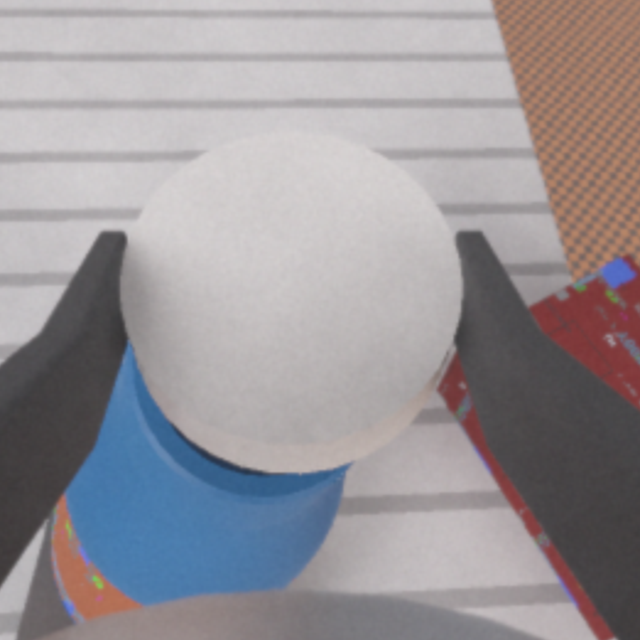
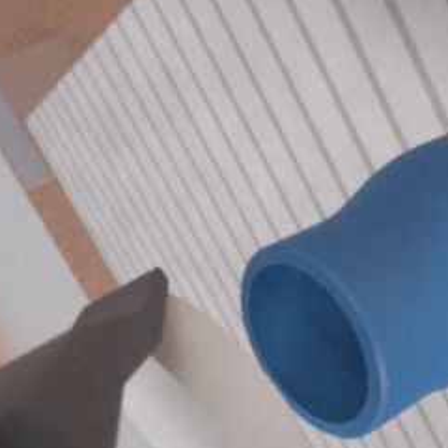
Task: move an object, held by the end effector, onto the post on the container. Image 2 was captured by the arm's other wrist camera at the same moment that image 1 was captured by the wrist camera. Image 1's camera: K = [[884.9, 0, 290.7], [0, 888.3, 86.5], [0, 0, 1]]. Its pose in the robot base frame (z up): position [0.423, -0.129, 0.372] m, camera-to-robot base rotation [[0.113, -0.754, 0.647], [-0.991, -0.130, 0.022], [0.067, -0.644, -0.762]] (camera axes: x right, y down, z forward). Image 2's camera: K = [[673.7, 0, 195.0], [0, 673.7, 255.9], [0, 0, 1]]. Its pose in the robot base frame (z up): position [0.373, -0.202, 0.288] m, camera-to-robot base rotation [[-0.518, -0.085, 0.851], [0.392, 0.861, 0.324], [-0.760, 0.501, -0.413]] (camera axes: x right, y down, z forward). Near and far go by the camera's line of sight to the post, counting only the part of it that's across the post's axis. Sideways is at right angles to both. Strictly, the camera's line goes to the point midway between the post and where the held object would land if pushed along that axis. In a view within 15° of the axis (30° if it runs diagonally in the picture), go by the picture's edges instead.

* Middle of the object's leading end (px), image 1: [291, 307]
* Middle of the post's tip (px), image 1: [258, 363]
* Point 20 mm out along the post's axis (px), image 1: [284, 317]
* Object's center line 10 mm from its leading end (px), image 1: [291, 278]
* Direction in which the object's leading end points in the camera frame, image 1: [0.00, 0.63, 0.77]
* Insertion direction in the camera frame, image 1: [-0.24, 0.61, 0.75]
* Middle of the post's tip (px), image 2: [302, 344]
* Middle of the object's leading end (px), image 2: [218, 388]
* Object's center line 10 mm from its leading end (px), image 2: [183, 420]
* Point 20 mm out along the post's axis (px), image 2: [232, 382]
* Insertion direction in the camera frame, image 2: [0.82, -0.34, 0.46]
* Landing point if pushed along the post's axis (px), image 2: [302, 343]
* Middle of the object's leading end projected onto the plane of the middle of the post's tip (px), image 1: [260, 362]
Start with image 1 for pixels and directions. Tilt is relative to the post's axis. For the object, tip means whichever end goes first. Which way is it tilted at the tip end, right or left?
right
